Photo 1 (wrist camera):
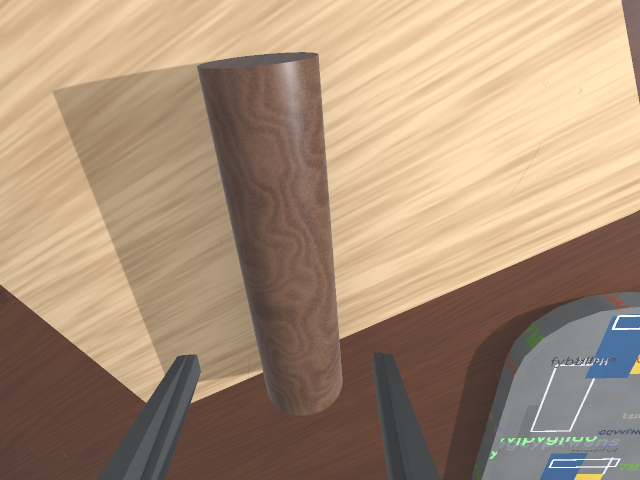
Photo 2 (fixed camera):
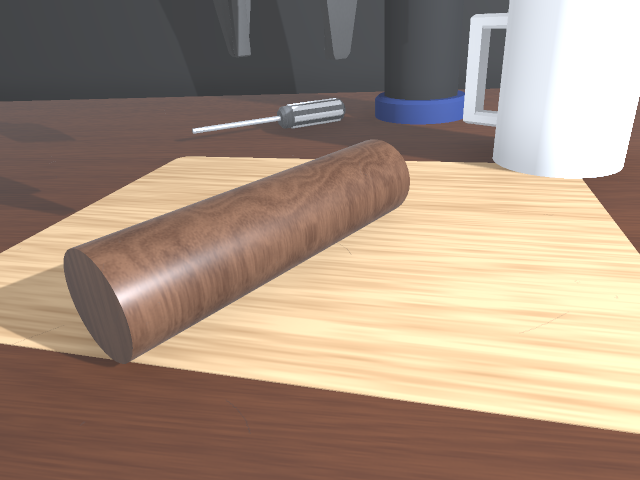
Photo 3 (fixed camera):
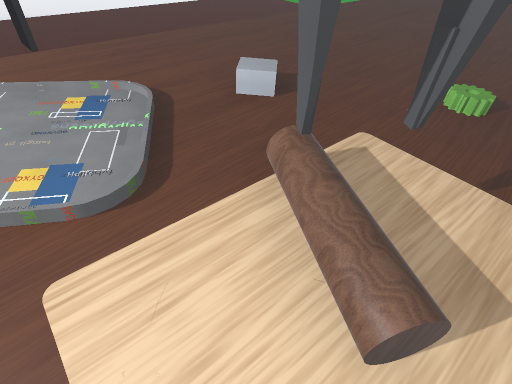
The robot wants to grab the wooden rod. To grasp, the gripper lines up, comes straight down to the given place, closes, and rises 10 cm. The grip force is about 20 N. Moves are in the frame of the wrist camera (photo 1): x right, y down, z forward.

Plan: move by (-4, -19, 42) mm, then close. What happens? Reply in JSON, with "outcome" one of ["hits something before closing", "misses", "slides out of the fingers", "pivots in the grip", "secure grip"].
{"outcome": "slides out of the fingers"}

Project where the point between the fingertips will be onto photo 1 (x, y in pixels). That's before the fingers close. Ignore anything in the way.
(285, 273)

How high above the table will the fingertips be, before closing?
35 mm
